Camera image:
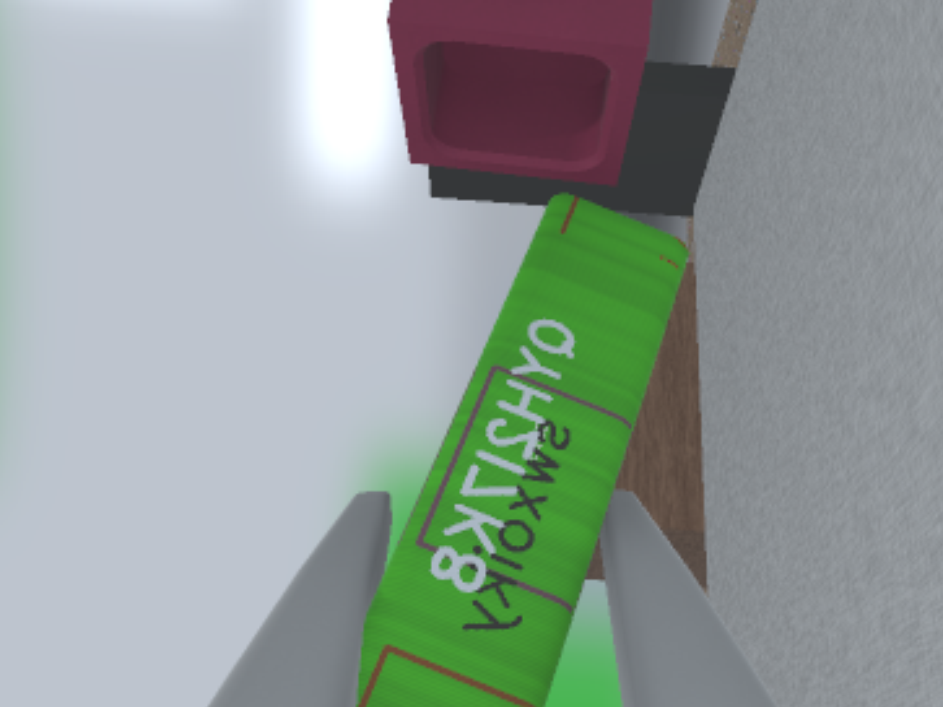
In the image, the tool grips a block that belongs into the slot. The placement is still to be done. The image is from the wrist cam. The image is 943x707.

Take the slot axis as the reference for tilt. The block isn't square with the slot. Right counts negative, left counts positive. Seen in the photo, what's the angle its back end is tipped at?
12°

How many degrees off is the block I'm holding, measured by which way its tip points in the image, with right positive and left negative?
12°

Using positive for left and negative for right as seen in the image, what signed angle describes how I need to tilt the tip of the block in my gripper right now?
12°

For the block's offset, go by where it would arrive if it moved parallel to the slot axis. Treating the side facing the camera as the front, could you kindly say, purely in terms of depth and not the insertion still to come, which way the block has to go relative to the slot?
Toward the front

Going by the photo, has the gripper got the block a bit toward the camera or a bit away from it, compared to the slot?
A bit away from the camera, 19.6 mm.

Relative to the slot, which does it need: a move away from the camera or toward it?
toward

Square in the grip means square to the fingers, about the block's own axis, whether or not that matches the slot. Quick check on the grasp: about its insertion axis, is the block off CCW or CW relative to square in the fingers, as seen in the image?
CW

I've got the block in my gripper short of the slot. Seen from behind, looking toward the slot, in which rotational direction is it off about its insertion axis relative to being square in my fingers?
Clockwise

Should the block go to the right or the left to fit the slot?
It should go to the left.

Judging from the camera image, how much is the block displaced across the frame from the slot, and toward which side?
14.7 mm toward the right

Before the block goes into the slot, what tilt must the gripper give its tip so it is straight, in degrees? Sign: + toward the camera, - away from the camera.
+15°

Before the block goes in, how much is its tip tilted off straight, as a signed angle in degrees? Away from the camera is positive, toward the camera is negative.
+15°

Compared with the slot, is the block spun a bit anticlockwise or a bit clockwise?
clockwise

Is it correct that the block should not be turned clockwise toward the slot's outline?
Yes

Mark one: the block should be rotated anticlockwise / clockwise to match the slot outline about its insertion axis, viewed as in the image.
anticlockwise
